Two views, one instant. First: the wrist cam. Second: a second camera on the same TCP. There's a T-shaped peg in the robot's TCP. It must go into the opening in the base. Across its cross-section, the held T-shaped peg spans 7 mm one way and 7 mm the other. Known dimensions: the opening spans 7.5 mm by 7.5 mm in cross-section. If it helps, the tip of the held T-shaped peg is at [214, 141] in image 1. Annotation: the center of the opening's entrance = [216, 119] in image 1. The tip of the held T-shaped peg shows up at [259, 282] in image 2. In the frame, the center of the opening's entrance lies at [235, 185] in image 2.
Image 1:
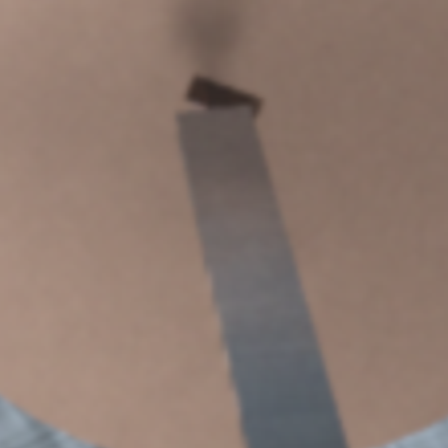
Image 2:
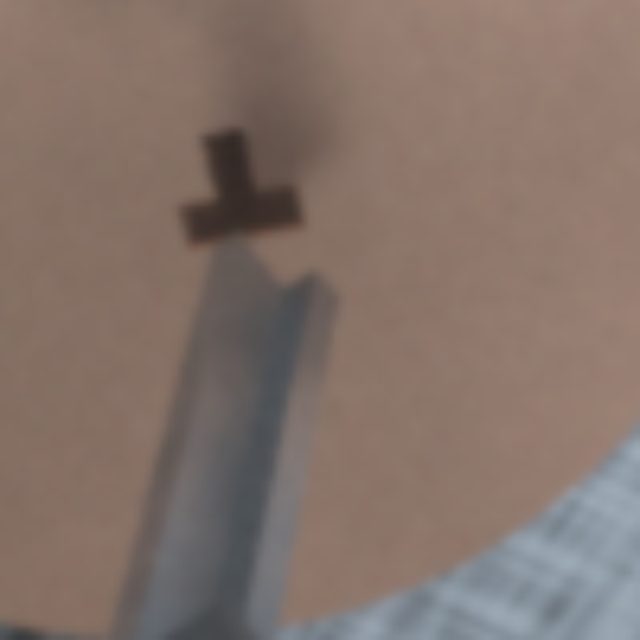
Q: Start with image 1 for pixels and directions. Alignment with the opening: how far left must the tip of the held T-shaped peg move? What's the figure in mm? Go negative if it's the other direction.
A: -0.3

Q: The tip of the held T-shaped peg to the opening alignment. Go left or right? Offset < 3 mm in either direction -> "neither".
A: neither

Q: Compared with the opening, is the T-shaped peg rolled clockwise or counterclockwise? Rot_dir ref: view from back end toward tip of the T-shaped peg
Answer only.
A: counterclockwise

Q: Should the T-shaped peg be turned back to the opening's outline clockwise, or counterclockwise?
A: clockwise

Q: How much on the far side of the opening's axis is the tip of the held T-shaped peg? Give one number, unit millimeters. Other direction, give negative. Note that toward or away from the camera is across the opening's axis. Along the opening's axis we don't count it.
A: -2.6

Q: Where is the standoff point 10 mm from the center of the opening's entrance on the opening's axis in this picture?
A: [219, 168]

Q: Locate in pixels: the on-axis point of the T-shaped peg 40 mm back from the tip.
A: [278, 403]

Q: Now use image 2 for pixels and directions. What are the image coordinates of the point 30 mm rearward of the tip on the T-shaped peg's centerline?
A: [191, 575]

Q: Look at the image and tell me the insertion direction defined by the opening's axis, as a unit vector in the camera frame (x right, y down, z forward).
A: [0.09, -0.58, 0.81]

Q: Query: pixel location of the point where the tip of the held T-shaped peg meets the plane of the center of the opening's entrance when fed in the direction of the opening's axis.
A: [263, 211]

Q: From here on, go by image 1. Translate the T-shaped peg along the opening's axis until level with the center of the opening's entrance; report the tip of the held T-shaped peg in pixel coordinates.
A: [211, 96]
